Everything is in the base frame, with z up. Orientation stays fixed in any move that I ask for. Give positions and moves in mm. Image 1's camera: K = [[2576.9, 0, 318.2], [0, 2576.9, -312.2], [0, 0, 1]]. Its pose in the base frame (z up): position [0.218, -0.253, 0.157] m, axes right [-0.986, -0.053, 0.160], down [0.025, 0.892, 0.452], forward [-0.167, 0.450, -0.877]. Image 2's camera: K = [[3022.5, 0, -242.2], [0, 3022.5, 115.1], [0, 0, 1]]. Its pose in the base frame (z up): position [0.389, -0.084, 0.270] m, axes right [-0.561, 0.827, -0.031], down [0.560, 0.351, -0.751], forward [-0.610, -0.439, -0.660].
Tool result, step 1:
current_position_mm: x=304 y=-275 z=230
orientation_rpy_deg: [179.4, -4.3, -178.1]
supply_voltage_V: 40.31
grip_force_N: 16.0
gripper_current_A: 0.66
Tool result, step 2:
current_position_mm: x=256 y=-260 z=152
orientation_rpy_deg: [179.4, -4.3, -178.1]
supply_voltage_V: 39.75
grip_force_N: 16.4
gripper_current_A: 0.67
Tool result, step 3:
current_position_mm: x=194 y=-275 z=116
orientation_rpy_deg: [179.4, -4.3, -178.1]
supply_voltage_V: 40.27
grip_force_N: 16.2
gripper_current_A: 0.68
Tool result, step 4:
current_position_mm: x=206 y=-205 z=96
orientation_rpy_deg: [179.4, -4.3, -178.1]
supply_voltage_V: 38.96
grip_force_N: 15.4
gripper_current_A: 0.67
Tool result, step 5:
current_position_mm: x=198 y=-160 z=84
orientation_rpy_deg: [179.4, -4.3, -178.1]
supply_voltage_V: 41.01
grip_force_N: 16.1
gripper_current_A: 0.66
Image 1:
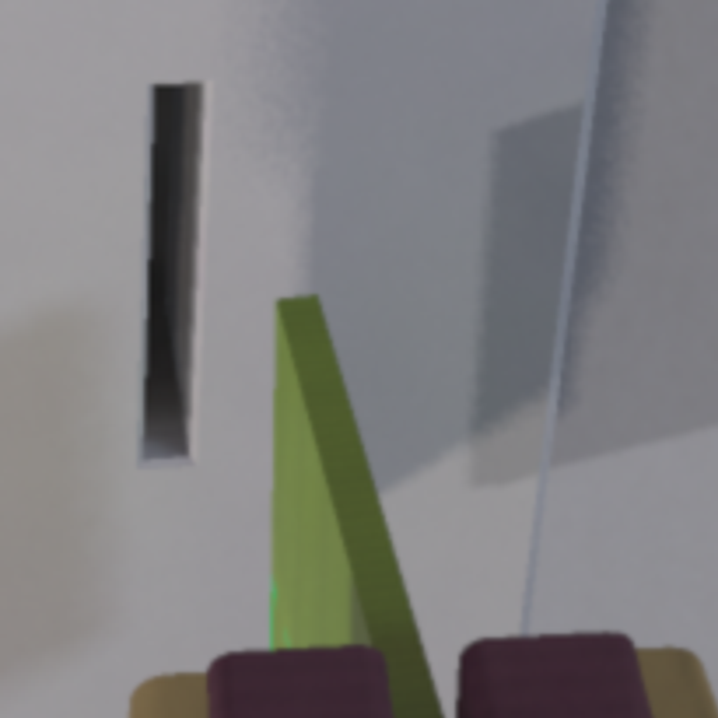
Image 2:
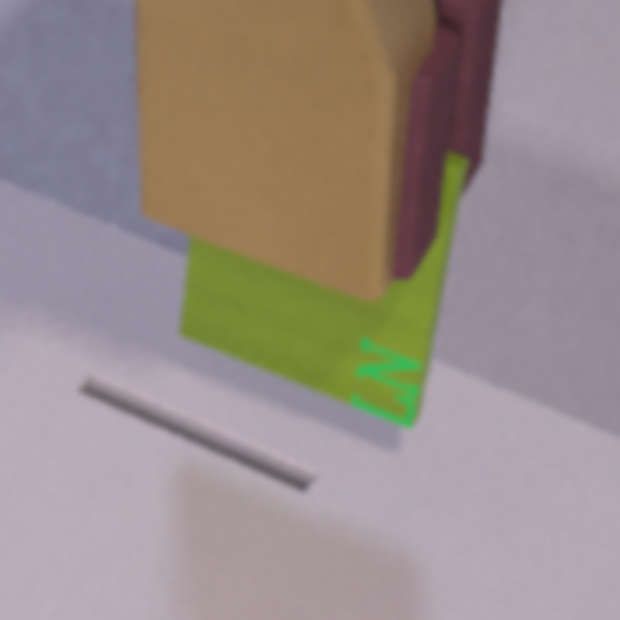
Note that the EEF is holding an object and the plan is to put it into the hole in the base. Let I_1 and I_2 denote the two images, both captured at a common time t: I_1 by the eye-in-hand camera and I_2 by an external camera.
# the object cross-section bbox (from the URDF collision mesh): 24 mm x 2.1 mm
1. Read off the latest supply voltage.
41.01 V

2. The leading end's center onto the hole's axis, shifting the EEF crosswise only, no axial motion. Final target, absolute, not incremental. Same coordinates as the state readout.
x=204 y=-167 z=84
